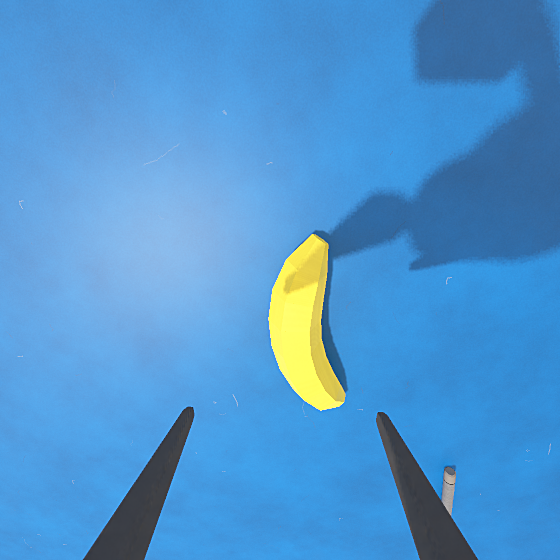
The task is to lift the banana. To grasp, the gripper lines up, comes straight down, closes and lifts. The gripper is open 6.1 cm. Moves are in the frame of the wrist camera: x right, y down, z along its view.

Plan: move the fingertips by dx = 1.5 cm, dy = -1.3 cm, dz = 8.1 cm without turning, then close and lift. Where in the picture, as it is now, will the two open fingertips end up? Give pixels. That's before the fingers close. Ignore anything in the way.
(258, 328) and (355, 330)

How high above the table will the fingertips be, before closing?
1.0 cm

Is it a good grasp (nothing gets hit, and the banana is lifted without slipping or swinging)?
Yes
